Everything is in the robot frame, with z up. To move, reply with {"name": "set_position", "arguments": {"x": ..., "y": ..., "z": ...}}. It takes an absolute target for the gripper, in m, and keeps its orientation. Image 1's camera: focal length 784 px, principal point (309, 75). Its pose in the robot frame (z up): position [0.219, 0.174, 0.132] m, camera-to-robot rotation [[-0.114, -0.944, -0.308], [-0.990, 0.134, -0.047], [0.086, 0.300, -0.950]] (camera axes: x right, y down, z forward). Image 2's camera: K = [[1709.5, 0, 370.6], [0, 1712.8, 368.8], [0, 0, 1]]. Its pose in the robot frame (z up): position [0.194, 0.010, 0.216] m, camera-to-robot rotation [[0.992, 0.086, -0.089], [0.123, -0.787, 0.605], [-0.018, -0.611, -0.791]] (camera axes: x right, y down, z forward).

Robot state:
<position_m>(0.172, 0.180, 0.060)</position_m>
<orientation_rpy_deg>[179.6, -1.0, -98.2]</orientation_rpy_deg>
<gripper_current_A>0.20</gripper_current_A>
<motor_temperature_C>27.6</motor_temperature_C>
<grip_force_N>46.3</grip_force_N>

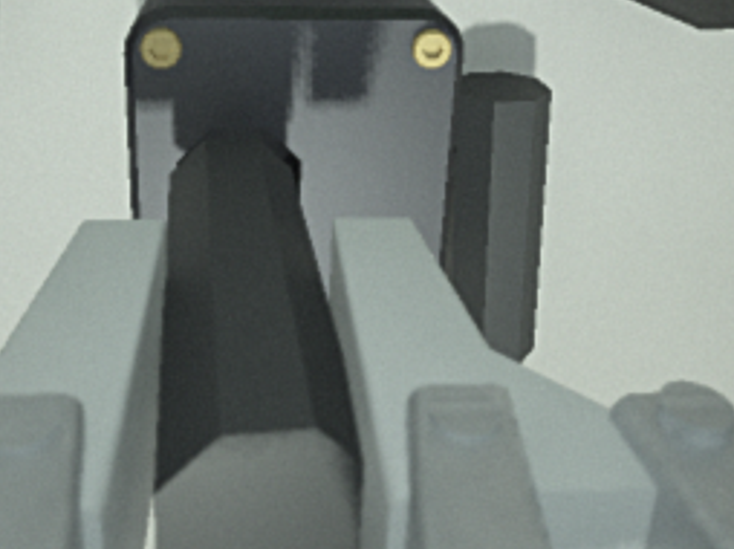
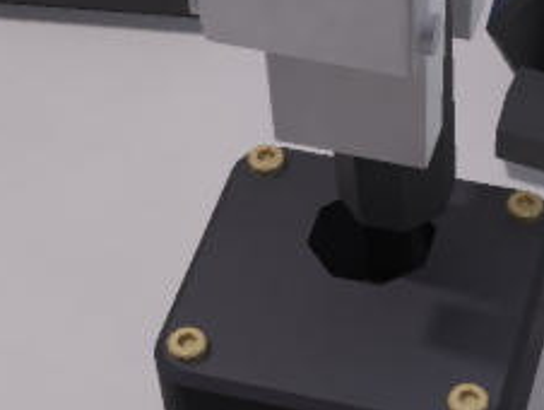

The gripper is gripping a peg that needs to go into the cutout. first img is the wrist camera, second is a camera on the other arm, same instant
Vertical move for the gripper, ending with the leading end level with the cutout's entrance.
{"name": "set_position", "arguments": {"x": 0.172, "y": 0.180, "z": 0.050}}
